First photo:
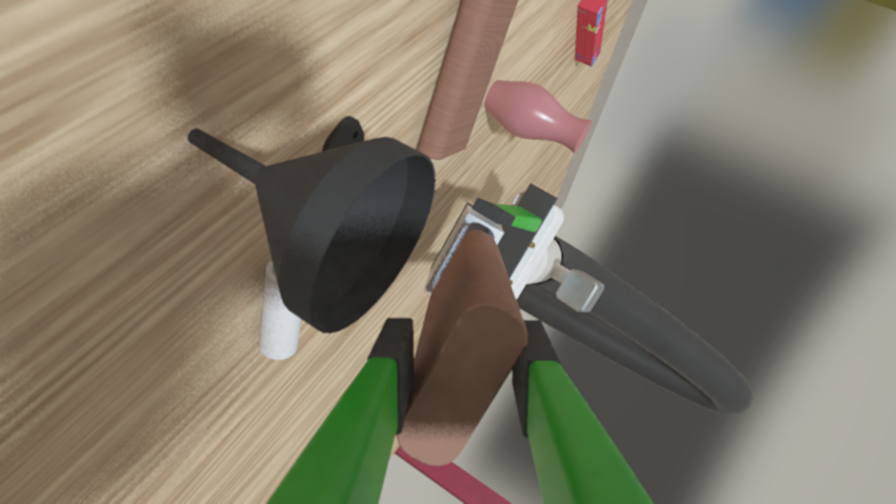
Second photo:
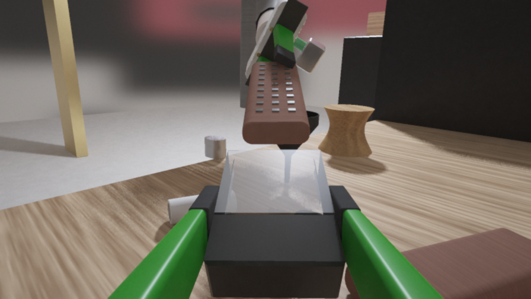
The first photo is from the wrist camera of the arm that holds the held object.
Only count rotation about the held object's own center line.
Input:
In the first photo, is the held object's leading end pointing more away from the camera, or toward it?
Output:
away
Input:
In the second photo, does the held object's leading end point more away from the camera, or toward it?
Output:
toward
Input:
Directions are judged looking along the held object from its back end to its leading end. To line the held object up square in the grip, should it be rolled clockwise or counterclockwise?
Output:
counterclockwise
